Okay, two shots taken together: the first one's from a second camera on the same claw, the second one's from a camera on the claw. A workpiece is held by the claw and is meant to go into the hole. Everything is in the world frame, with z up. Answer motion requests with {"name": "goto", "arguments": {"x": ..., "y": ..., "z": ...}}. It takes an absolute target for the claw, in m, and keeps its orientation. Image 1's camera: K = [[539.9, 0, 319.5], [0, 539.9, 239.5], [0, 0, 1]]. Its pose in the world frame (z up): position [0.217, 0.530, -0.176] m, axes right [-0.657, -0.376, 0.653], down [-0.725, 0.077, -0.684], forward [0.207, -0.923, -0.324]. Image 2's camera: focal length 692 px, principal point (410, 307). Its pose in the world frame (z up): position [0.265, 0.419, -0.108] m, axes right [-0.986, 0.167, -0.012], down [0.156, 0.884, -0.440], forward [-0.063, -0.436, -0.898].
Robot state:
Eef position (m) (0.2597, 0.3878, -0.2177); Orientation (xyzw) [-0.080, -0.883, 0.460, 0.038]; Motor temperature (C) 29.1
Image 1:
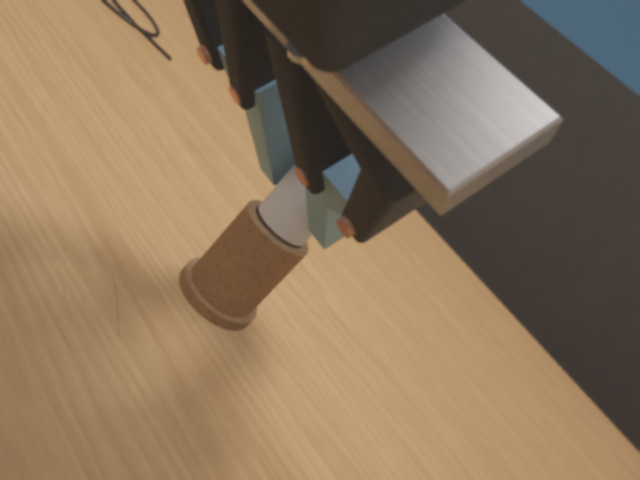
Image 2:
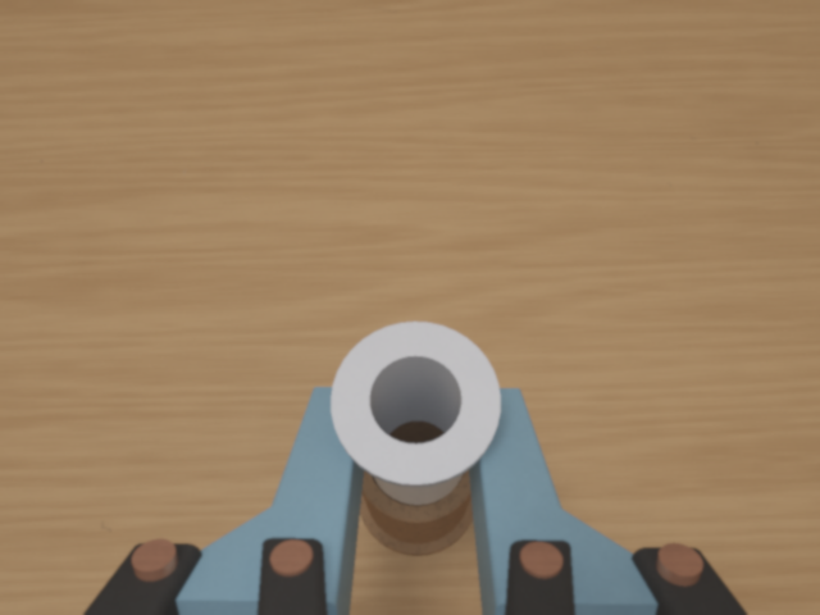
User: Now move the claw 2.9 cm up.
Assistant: {"name": "goto", "arguments": {"x": 0.2597, "y": 0.3878, "z": -0.1887}}
